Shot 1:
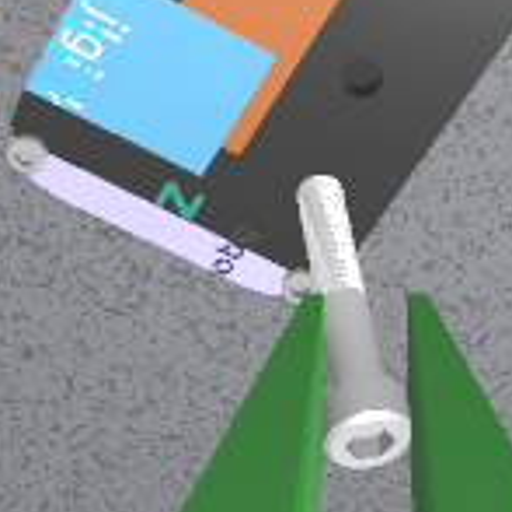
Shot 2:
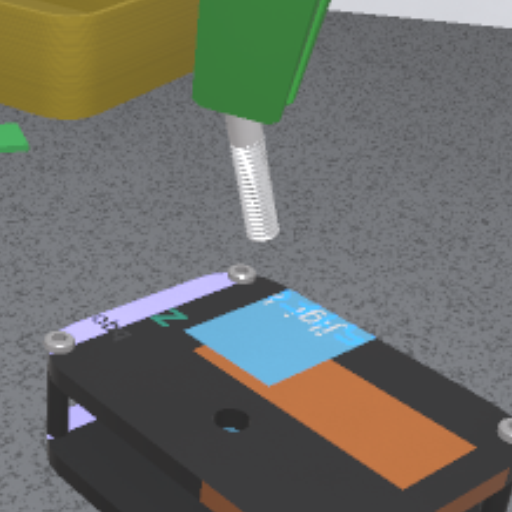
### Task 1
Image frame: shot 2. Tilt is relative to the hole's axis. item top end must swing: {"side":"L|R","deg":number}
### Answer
{"side":"R","deg":15}
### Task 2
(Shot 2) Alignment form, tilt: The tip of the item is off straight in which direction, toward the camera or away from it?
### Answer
The tip is off straight by 5° away from the camera.
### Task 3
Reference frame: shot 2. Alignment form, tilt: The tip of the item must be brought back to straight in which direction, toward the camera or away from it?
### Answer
The tip must be brought back 5° toward the camera.
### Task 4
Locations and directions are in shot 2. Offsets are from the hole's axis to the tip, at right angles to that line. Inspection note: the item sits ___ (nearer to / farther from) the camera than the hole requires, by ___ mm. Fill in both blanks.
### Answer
Farther from, 7 mm
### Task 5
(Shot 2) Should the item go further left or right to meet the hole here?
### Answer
left
